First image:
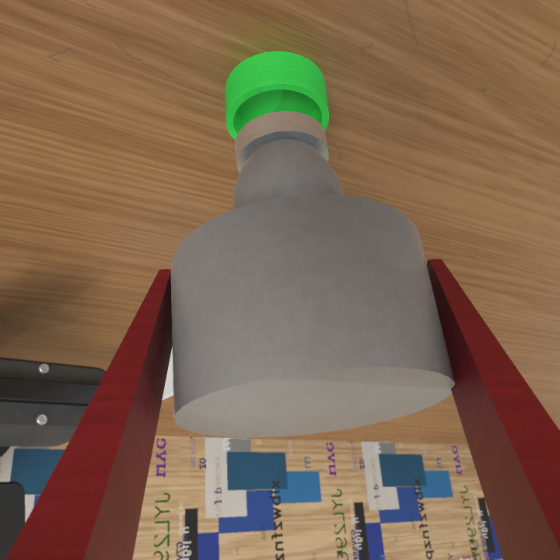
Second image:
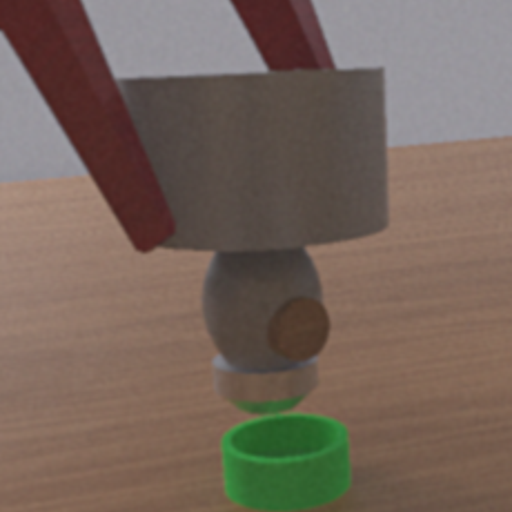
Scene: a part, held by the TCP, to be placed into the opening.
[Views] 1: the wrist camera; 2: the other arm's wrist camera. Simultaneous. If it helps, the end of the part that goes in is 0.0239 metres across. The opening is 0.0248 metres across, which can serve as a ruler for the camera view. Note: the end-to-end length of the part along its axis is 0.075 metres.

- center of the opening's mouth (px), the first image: [277, 121]
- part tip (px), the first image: [278, 128]
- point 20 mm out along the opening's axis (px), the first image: [282, 181]
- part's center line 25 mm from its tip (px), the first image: [288, 207]
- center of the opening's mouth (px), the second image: [284, 436]
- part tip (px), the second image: [267, 405]
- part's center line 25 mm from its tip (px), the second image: [262, 297]
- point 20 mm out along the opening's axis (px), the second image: [279, 351]
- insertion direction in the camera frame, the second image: [0.06, 0.98, 0.19]
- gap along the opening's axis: 6.5 mm
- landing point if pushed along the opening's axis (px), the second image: [269, 431]
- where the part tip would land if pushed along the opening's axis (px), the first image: [277, 109]
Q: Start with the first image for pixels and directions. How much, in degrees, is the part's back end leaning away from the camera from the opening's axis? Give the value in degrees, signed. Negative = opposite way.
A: 0
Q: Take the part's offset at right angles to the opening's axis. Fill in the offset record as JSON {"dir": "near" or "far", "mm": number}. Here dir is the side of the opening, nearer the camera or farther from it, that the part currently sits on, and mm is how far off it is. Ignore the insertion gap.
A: {"dir": "near", "mm": 4.9}
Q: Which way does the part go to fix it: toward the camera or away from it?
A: Away from the camera, 4.9 mm.
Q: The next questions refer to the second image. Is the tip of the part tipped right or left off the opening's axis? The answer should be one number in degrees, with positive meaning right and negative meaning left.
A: -1
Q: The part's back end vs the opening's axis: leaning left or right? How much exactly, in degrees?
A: 1° right
